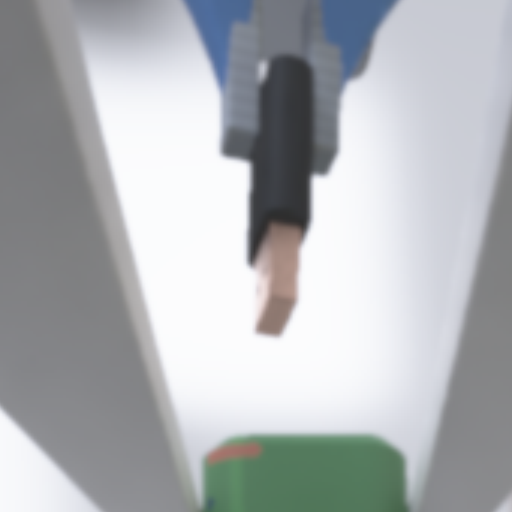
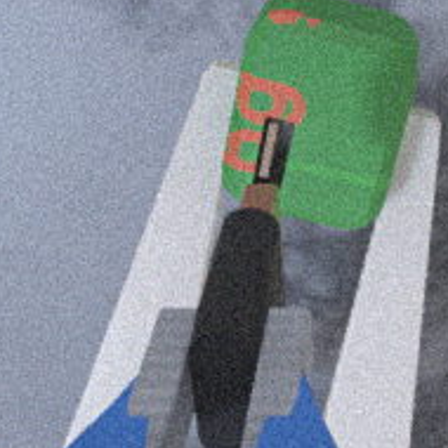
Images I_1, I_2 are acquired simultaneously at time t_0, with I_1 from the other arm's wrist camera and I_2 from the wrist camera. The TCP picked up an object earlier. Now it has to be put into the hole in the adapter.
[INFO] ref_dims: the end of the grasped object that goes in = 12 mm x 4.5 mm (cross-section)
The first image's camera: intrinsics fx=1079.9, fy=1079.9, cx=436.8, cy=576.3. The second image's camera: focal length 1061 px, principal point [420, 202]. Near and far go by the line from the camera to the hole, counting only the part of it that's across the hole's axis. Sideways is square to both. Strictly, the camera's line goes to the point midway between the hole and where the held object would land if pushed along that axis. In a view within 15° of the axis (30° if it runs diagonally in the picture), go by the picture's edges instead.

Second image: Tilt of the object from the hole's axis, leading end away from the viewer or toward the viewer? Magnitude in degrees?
Toward, 2 degrees

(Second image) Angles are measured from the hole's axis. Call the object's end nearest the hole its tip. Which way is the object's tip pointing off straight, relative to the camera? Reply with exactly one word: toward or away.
toward

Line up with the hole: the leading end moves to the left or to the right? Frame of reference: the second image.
Left

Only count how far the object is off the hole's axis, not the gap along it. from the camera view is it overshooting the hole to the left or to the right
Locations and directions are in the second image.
to the right

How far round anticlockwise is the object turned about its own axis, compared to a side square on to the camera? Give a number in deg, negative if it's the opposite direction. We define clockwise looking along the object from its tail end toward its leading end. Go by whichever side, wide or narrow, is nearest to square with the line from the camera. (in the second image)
15

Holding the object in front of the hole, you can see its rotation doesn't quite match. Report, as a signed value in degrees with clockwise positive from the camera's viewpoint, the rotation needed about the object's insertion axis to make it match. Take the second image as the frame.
+14 degrees

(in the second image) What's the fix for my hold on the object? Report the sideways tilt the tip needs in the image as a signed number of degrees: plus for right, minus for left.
3°

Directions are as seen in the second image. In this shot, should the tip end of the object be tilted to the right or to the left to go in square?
It should be tilted to the right.

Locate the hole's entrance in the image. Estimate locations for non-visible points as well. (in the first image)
[263, 462]

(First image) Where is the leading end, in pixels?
[275, 319]

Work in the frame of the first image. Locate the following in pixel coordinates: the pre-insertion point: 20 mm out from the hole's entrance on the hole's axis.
[261, 334]

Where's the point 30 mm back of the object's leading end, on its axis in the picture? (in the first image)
[280, 142]

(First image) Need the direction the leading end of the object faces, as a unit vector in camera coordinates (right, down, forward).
[0.01, 0.96, -0.26]

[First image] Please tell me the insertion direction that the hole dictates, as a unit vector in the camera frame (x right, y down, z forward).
[0.06, 0.95, -0.29]

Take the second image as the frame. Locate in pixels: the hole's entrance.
[273, 153]

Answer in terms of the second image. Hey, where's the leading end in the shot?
[264, 220]

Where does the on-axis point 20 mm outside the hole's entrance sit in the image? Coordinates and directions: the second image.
[253, 209]

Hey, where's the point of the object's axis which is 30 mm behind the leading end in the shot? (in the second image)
[236, 348]

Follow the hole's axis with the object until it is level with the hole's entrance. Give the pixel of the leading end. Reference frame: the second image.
[285, 157]

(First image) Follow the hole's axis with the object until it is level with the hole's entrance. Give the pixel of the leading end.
[278, 461]

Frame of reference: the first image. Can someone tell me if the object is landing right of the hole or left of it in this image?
It's landing right of it.

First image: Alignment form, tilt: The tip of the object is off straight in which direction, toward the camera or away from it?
The tip is off straight by 2° away from the camera.

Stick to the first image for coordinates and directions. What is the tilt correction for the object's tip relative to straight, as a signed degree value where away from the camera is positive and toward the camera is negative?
-2°
